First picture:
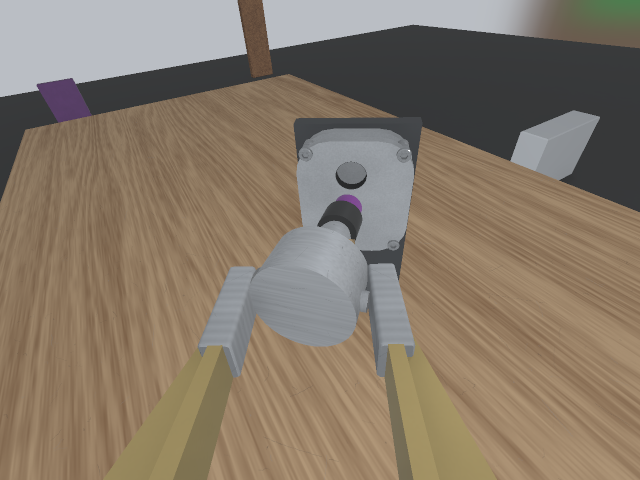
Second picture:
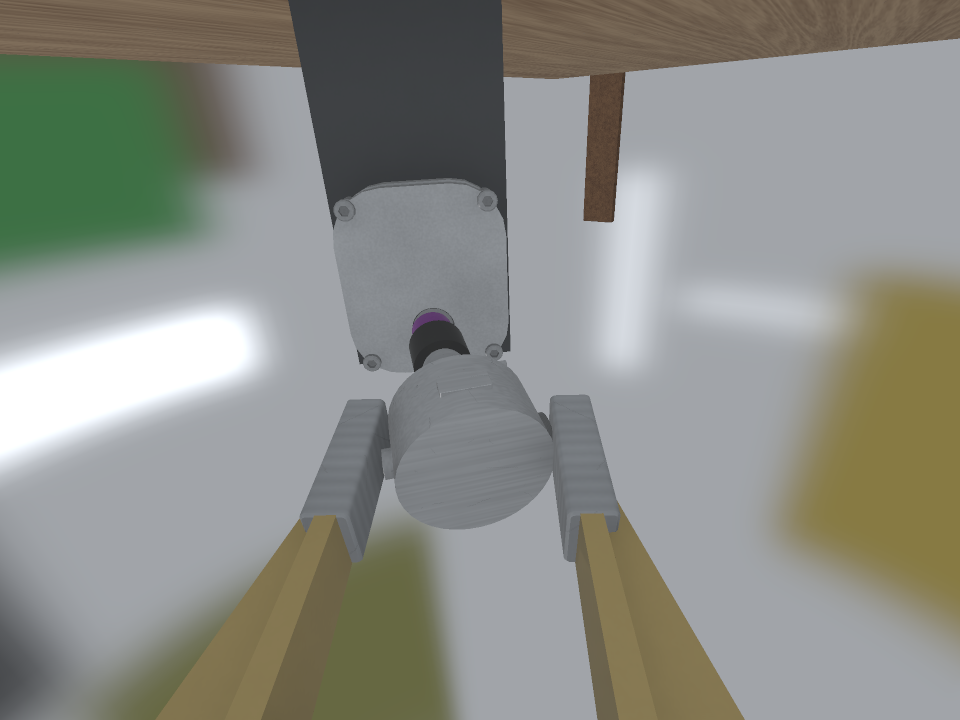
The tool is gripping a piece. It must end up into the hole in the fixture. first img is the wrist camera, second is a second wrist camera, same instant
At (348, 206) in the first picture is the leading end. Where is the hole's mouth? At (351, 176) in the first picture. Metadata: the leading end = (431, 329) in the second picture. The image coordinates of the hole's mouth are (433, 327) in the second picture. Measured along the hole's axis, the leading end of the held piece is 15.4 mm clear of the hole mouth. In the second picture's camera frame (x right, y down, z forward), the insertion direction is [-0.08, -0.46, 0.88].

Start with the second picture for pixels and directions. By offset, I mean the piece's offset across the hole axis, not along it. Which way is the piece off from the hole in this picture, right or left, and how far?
Left, 0.7 mm
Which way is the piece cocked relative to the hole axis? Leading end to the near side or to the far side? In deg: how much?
Near side, 4°
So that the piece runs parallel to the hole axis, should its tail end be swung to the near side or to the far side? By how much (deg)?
Near side, 4°
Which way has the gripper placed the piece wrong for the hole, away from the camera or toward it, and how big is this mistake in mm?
Toward the camera, 6.1 mm.
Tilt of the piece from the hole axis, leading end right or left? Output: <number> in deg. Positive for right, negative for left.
-9
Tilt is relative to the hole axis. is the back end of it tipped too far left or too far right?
right
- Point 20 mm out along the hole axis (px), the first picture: (347, 200)
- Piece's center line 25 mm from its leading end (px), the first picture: (333, 238)
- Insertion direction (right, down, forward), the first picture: [0.14, -0.65, 0.75]
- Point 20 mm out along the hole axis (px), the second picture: (433, 354)
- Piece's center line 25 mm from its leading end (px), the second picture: (446, 374)
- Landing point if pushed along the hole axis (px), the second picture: (432, 310)
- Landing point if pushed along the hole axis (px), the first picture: (350, 187)
